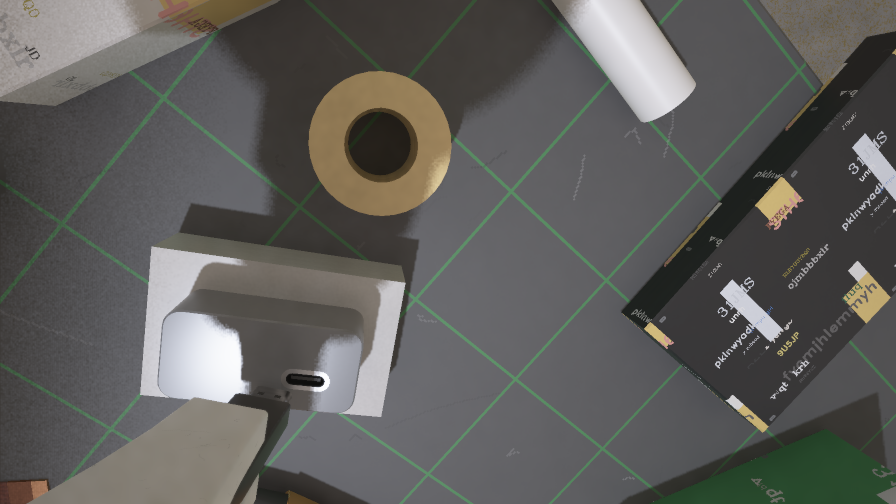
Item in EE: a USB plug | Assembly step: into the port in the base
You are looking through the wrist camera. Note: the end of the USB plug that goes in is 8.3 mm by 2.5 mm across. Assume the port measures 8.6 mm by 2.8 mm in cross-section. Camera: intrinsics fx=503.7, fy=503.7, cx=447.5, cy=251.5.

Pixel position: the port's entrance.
[305, 380]
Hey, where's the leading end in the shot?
[273, 392]
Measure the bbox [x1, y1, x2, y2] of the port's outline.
[285, 373, 324, 387]
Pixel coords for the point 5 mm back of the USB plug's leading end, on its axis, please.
[265, 404]
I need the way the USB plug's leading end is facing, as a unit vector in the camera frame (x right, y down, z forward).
[0.01, -0.20, 0.98]
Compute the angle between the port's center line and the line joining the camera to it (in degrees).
28 degrees
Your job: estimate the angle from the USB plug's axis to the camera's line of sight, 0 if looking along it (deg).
33 degrees
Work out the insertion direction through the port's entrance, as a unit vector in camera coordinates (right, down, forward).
[-0.15, -0.23, 0.96]
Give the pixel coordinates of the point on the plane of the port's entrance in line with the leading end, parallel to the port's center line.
[275, 389]
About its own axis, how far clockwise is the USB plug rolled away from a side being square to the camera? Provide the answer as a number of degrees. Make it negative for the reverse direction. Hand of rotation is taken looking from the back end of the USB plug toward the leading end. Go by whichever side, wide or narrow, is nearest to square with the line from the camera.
-25
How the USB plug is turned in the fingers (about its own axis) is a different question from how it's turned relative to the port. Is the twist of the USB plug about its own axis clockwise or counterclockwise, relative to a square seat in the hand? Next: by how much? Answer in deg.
0 degrees
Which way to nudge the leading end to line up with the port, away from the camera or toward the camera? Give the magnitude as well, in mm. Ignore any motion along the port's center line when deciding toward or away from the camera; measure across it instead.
toward, 3.9 mm
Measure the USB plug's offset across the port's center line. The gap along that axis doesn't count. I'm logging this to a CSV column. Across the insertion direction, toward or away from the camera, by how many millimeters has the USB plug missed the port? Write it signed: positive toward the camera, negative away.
-3.9
